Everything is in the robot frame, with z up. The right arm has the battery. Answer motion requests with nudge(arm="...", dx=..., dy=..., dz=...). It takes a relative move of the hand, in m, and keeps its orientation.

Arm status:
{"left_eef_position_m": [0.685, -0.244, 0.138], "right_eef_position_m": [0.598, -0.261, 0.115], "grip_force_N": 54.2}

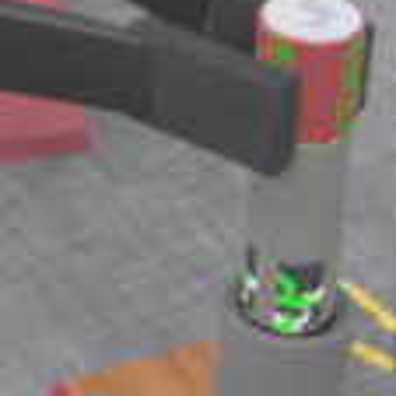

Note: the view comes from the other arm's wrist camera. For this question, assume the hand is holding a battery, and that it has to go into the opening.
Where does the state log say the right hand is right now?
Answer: [0.598, -0.261, 0.115]

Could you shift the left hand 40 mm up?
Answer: nudge(arm="left", dx=0.000, dy=0.000, dz=0.040)

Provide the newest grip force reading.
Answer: 54.2 N
